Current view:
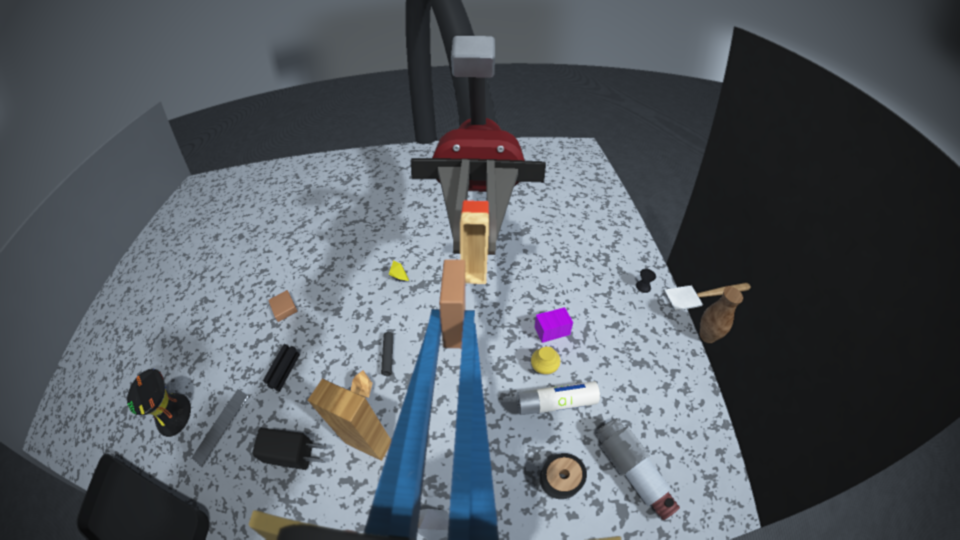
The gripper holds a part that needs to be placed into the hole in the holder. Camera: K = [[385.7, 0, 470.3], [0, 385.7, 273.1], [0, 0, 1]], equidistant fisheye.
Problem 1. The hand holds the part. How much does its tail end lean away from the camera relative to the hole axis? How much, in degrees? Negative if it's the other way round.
8
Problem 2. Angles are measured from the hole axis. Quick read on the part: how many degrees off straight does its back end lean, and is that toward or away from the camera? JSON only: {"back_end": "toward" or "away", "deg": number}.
{"back_end": "away", "deg": 8}
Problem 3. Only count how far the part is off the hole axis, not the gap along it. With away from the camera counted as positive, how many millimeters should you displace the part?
-11 mm
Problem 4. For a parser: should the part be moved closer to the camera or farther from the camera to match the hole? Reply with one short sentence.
It should be moved closer to the camera.
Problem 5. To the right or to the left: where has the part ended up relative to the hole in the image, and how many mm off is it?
To the left, 8 mm
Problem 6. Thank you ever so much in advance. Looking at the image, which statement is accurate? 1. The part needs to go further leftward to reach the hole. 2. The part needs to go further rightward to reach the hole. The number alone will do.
2
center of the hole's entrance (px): (473, 254)
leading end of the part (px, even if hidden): (455, 284)
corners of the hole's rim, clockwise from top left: (462, 223), (486, 224), (483, 282), (462, 281)
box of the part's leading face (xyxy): [444, 259, 464, 306]
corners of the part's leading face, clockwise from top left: (444, 259), (464, 259), (464, 306), (447, 306)
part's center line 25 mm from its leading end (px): (452, 323)
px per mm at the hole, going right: 2.0
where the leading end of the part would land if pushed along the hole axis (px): (456, 271)
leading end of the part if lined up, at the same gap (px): (473, 266)
